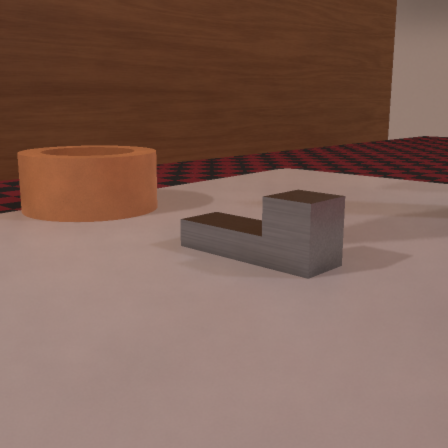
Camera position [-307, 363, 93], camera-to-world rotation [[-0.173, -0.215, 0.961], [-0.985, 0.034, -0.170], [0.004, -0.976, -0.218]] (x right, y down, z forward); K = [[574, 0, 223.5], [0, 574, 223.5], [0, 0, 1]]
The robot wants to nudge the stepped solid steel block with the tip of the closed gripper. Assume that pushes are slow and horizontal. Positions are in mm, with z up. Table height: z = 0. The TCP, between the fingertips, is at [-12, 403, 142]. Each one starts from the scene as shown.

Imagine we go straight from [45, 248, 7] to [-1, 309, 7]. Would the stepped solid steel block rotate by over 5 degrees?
Yes.

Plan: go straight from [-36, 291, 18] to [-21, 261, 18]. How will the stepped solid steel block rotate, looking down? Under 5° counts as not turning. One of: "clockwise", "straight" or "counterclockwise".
counterclockwise

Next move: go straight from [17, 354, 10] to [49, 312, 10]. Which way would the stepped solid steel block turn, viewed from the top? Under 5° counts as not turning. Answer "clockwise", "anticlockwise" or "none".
clockwise

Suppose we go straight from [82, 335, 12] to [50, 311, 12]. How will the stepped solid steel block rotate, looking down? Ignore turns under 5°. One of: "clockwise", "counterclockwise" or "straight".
straight

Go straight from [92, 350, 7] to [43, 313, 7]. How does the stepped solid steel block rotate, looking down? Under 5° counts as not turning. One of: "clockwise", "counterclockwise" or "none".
none

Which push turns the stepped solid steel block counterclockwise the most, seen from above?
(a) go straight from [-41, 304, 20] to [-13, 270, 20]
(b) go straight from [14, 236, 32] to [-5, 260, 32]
(a)
